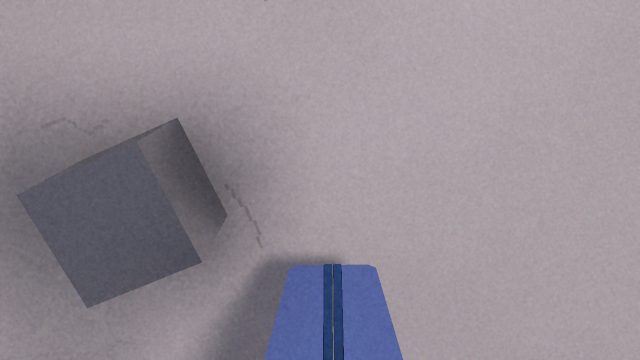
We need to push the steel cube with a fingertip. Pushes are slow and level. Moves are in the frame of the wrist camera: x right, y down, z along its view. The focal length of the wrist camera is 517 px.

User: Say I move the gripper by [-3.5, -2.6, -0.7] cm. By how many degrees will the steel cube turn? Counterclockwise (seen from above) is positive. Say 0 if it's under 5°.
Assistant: 42
